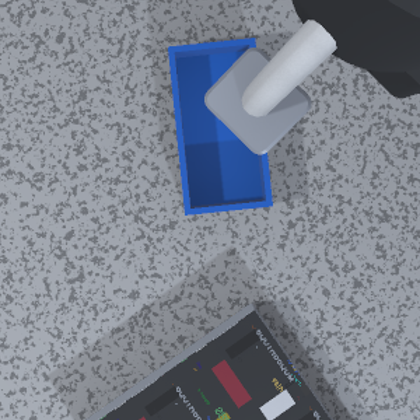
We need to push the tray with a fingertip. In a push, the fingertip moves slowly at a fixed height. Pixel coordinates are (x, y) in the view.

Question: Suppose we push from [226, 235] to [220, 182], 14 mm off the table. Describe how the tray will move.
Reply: It slides along with almost no turn.
